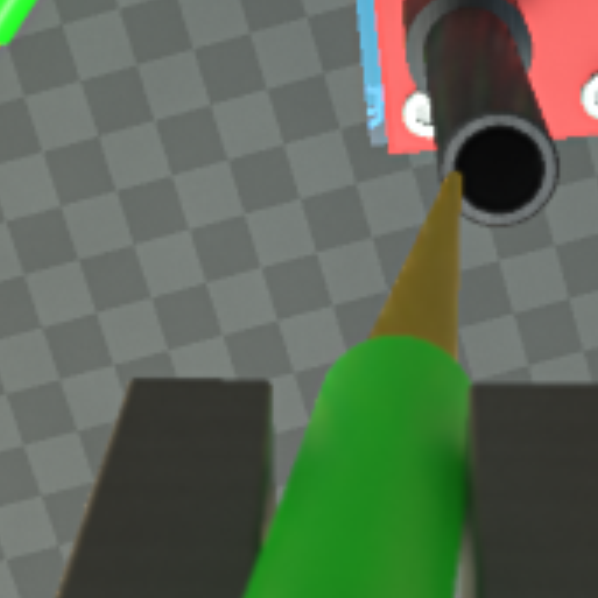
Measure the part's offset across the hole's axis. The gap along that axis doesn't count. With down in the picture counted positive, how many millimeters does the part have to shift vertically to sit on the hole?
1.7 mm

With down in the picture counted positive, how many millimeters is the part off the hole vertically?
-1.7 mm

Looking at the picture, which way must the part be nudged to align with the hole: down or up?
Down

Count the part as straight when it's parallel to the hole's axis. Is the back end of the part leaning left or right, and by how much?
Left, 5°

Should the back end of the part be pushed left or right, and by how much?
Right, 5°

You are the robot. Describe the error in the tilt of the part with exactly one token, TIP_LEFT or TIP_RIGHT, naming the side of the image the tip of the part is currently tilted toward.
TIP_RIGHT

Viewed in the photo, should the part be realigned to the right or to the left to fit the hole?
Right

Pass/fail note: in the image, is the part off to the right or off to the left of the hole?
Off to the left
